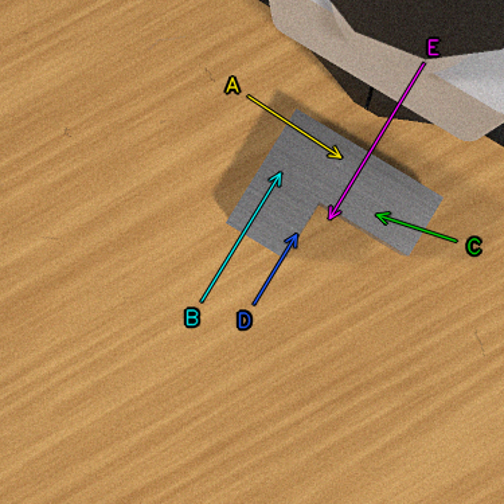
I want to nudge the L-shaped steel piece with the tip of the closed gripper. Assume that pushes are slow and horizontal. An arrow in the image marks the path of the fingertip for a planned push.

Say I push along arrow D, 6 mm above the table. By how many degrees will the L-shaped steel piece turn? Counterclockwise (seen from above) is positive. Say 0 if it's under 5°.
0
